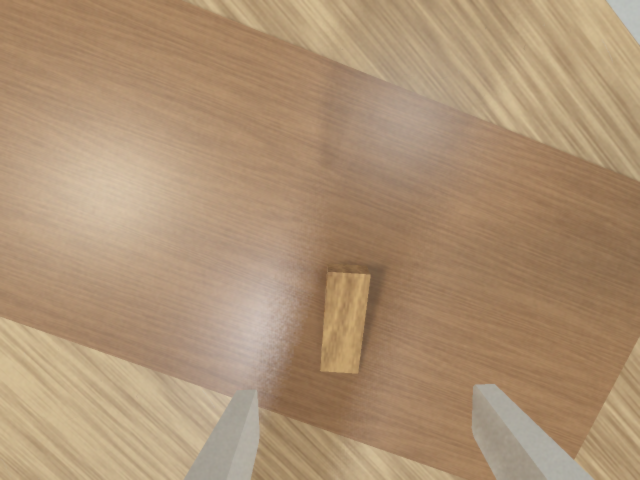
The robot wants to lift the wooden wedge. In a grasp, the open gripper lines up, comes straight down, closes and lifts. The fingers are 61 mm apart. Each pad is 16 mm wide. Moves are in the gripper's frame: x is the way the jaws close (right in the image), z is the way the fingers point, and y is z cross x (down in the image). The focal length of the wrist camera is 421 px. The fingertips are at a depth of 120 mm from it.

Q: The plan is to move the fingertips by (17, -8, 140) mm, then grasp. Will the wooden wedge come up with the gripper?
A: No.

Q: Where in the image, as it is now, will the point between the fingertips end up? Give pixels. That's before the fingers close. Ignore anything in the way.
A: (370, 267)

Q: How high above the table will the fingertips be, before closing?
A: 22 mm

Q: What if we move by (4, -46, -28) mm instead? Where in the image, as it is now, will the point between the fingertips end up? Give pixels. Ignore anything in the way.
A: (397, 276)

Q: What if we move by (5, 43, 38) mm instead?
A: (369, 455)

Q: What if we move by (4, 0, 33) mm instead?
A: (368, 358)

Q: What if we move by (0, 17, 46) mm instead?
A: (354, 384)

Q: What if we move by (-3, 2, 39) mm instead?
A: (348, 357)

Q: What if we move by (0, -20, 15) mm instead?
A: (359, 323)
